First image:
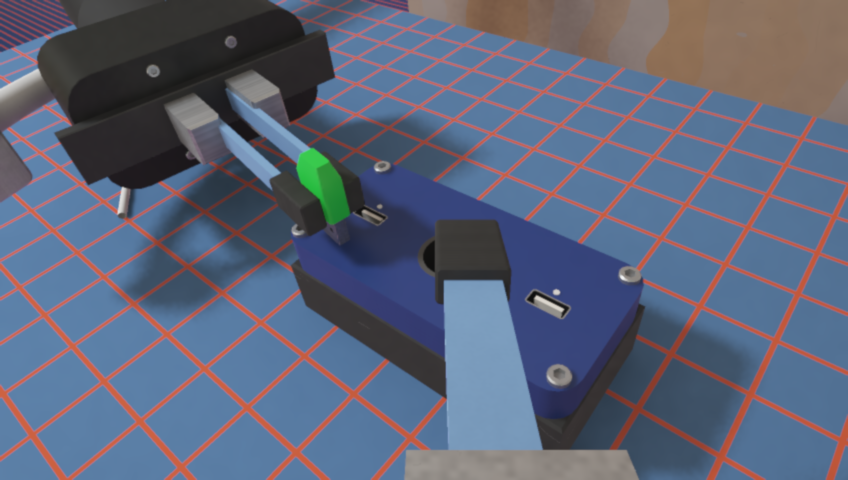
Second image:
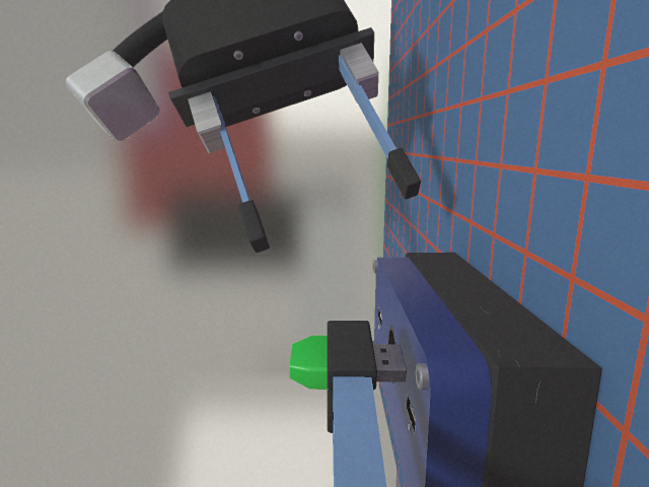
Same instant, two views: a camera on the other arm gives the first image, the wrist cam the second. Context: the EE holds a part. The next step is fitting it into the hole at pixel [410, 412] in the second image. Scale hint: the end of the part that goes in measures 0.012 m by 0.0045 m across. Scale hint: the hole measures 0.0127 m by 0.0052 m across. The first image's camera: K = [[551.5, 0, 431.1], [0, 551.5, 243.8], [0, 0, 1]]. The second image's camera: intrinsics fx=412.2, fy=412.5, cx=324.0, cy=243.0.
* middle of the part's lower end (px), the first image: (336, 234)
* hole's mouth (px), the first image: (370, 215)
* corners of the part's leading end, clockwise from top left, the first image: (322, 229), (332, 223), (350, 239), (340, 246)
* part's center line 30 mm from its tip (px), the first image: (316, 167)
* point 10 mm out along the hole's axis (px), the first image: (365, 194)
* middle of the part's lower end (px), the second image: (402, 362)
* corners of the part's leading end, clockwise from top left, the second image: (400, 344), (406, 370), (405, 382), (399, 355)
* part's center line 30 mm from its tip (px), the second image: (303, 360)
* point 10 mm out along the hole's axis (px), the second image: (378, 412)
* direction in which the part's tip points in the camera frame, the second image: [1.00, 0.01, -0.01]
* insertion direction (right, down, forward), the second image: [1.00, 0.00, -0.01]
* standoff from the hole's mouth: 3.2 mm
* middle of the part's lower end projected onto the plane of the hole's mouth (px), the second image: (413, 362)
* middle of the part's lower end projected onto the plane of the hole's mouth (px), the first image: (338, 240)

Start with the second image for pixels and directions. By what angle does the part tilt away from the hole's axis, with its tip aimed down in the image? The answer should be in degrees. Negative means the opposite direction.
1

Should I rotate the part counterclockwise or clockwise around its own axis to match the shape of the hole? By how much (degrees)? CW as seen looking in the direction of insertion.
counterclockwise, 12°

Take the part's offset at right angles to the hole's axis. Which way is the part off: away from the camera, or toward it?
toward

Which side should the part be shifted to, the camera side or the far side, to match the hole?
The far side, 9.2 mm.

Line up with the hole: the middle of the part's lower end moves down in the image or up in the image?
down

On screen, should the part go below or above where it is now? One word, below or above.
below
